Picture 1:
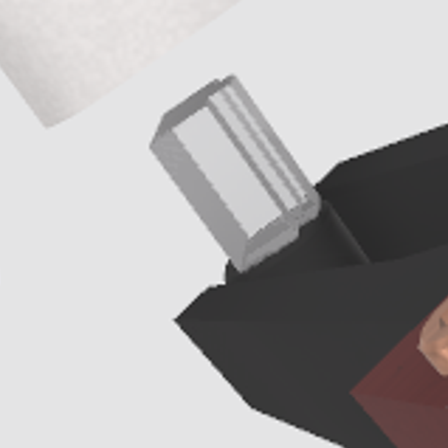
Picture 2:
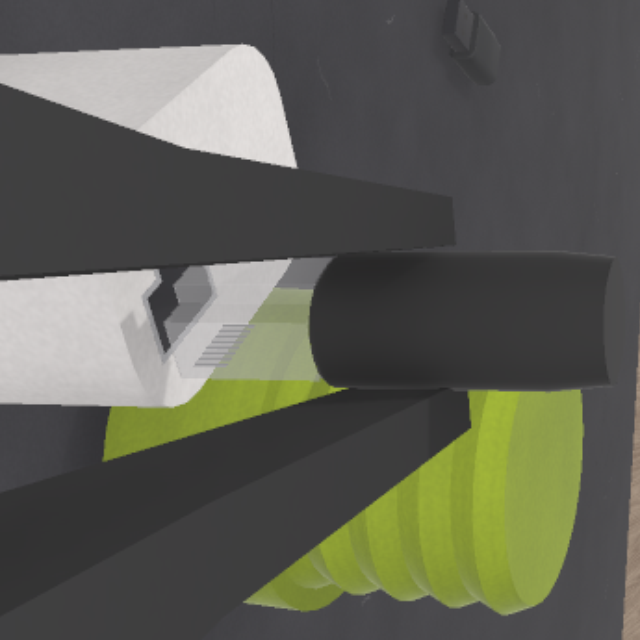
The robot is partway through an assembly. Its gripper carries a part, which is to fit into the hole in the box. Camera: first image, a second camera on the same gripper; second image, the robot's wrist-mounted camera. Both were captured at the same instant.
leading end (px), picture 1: (183, 110)
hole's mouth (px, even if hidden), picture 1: (139, 55)
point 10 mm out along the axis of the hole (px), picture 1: (199, 138)
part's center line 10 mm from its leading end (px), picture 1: (243, 195)
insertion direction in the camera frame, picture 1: [-0.58, -0.77, -0.26]
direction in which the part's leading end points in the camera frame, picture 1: [-0.58, -0.77, -0.26]
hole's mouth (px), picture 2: (181, 296)
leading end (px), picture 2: (196, 317)
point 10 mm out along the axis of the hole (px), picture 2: (267, 296)
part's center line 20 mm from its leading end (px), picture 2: (383, 319)
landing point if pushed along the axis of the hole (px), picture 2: (145, 317)
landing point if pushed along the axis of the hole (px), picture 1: (147, 59)
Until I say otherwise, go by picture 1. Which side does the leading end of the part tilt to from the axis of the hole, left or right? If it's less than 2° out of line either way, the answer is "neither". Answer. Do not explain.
neither
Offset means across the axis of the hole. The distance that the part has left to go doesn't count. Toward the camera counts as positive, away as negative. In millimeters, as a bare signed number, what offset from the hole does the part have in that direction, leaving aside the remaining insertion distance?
7.4
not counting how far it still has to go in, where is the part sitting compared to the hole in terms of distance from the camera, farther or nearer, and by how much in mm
nearer, 7.4 mm
